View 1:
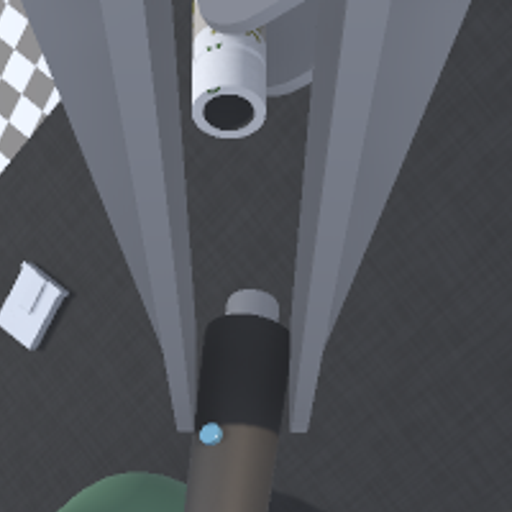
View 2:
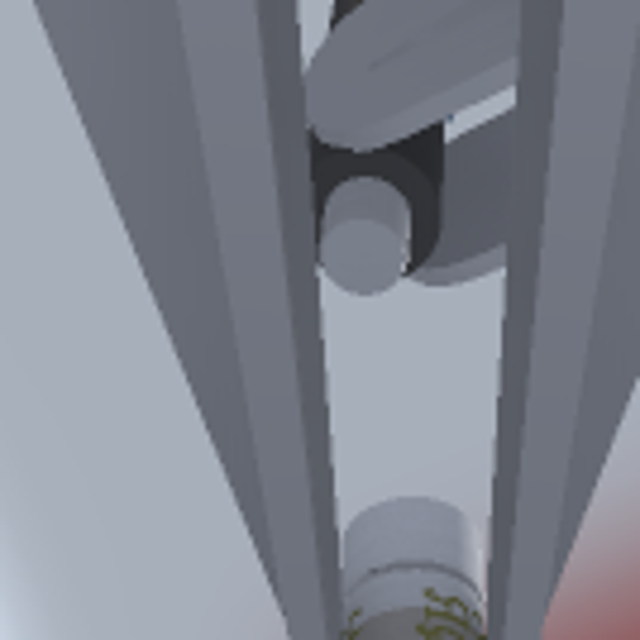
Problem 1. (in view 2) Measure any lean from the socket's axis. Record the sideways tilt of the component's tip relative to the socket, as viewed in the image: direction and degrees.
Left, 5°
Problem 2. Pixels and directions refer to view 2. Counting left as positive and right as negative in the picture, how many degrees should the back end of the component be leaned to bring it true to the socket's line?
5°
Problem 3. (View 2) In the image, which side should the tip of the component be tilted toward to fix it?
Right
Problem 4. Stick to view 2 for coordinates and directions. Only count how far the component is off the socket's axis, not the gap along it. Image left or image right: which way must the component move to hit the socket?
Image right
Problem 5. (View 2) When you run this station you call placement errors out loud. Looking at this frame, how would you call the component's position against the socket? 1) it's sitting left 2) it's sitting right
1
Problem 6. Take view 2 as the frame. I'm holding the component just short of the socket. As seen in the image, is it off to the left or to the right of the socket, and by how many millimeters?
To the left, 3.9 mm
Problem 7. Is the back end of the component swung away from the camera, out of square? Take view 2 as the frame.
Yes
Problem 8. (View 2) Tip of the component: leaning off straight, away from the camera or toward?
Toward
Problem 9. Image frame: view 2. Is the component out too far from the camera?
No
